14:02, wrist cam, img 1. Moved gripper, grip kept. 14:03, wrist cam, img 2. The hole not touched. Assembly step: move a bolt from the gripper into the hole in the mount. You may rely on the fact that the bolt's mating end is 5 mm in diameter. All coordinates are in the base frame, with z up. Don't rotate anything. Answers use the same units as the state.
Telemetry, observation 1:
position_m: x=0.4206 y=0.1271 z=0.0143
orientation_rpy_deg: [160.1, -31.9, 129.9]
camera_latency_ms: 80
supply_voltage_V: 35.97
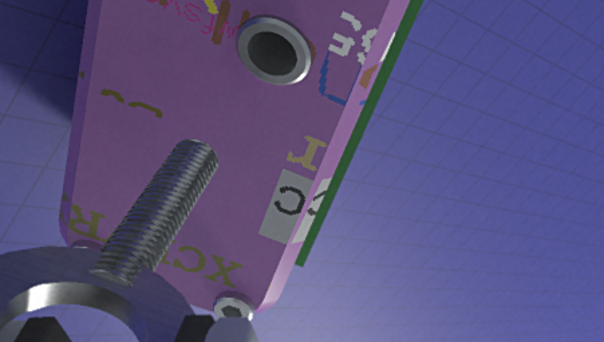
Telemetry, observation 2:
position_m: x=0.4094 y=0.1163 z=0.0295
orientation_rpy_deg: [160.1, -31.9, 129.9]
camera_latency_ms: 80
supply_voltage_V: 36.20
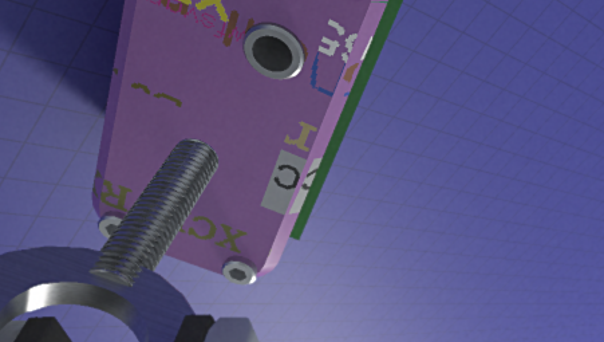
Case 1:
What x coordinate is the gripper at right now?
0.4094
